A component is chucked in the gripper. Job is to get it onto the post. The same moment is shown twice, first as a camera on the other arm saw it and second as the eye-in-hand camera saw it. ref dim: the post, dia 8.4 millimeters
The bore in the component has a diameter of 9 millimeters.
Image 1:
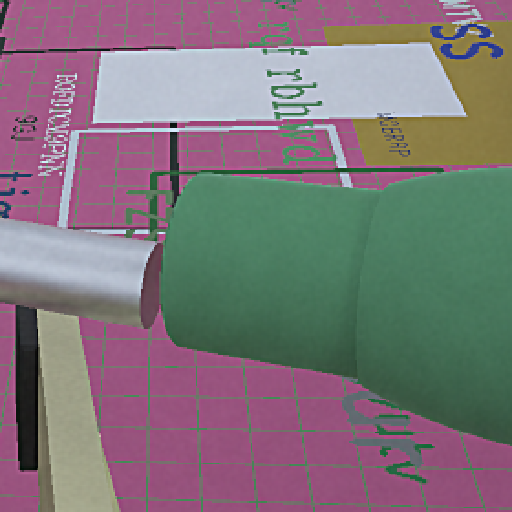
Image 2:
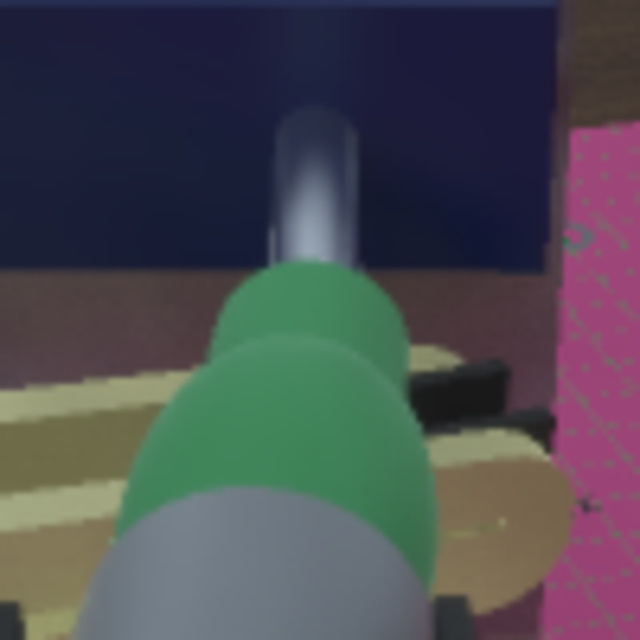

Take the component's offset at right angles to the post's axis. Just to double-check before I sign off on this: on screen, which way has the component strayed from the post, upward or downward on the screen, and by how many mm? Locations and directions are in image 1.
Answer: Upward, 3.0 mm
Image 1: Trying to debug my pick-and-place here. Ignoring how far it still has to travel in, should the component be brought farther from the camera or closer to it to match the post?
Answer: Farther
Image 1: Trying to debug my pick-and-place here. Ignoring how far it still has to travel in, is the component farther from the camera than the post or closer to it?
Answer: Closer
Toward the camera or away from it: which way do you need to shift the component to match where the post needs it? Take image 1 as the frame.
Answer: Away
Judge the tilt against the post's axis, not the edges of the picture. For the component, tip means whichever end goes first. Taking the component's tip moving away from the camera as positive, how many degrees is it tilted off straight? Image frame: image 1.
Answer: 5.5°
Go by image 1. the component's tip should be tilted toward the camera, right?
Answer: yes
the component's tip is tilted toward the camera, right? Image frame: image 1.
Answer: no
